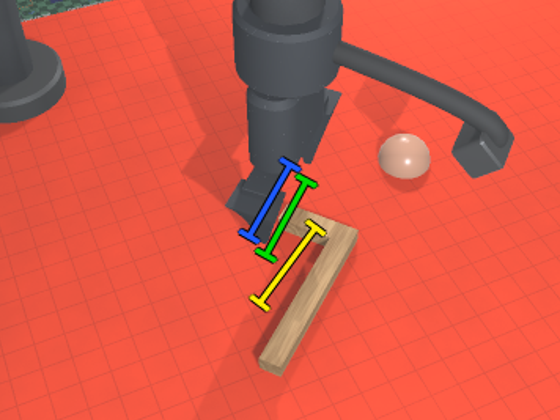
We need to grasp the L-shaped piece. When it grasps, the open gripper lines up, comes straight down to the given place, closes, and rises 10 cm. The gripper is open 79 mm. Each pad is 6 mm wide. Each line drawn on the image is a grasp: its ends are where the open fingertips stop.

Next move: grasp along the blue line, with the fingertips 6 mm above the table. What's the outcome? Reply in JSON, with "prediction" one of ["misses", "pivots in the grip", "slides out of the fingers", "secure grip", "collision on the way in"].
{"prediction": "misses"}
